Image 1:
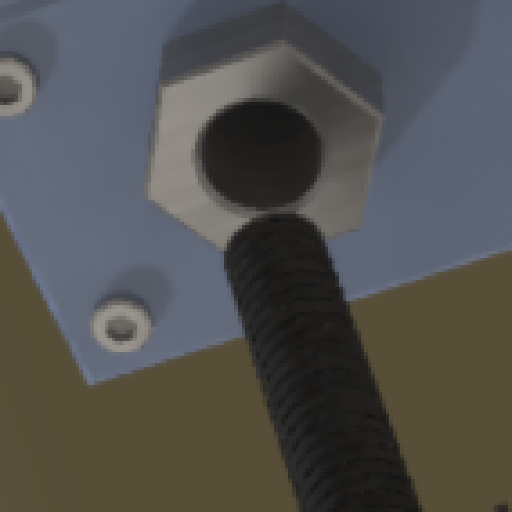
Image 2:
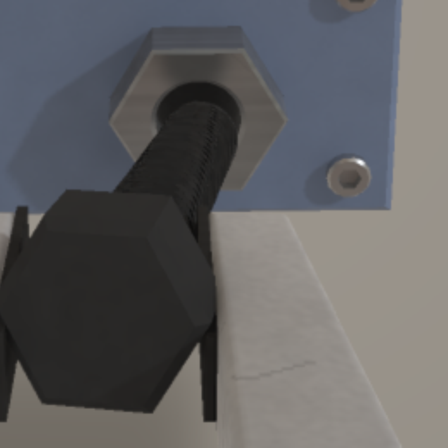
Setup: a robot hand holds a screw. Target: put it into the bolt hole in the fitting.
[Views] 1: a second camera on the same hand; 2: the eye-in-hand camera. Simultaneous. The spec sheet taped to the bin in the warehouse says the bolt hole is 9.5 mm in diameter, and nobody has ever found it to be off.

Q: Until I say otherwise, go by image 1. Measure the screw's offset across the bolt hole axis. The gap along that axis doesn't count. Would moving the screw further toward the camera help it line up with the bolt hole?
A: Yes
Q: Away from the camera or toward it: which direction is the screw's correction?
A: Toward the camera.
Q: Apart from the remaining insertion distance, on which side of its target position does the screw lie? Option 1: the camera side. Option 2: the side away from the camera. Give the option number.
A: 2
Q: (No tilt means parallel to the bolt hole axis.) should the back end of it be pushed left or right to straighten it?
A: left
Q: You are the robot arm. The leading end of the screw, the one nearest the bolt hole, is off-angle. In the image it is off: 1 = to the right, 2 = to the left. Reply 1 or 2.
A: 2
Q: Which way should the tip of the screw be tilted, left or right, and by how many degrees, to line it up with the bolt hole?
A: Right, 13.9 degrees
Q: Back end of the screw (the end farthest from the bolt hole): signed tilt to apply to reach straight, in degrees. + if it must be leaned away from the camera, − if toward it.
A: -9.3°
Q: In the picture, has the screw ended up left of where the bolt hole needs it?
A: No
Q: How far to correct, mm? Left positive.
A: 1.1 mm
